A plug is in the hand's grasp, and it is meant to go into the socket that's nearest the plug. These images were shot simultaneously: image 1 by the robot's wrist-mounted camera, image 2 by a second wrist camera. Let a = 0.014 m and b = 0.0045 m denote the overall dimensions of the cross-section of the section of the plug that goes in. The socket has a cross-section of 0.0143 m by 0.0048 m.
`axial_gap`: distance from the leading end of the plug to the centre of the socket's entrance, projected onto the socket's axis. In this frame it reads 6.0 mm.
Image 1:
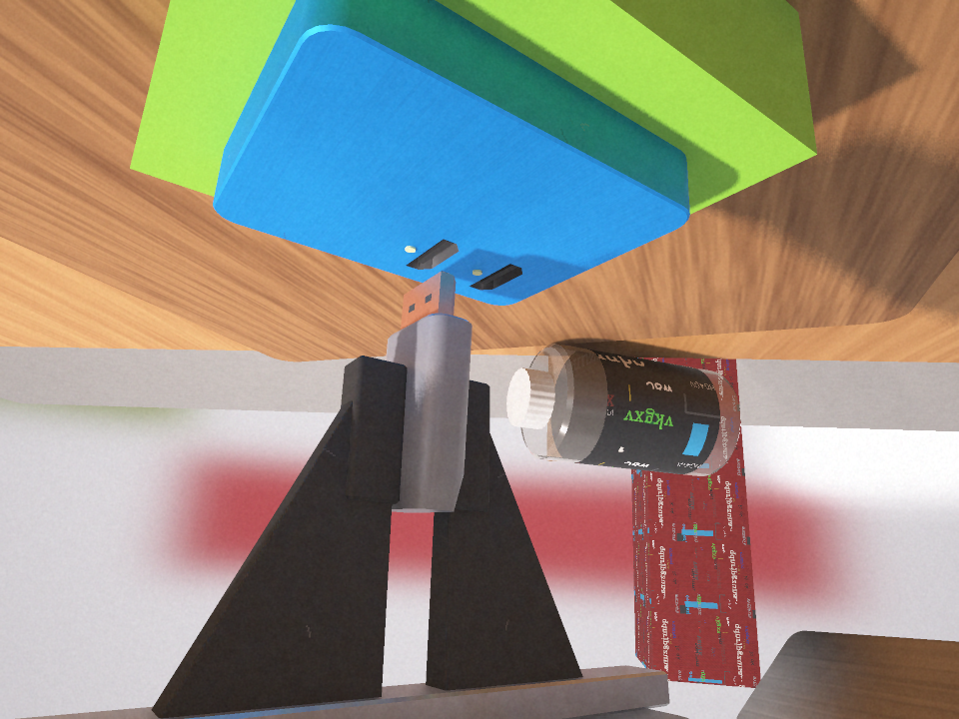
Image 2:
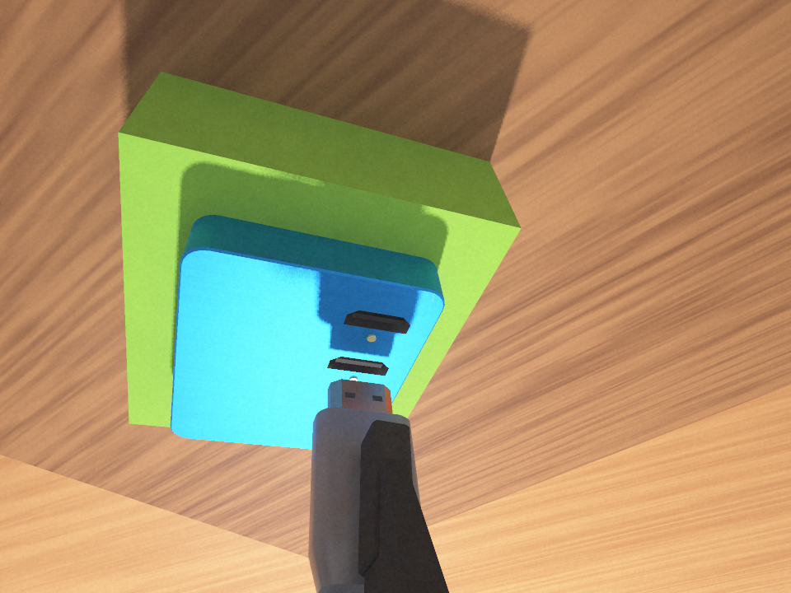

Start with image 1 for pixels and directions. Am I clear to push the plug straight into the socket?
Yes. It's lined up and straight, so slide it straight in.
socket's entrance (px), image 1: (434, 256)
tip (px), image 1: (431, 285)
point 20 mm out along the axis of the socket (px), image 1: (426, 355)
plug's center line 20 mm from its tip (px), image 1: (423, 387)
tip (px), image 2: (360, 386)
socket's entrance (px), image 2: (359, 365)
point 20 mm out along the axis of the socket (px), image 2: (363, 442)
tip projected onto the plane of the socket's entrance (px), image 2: (359, 365)
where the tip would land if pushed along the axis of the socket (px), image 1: (434, 256)

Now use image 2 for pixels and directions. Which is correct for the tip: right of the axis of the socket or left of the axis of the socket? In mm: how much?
0 mm
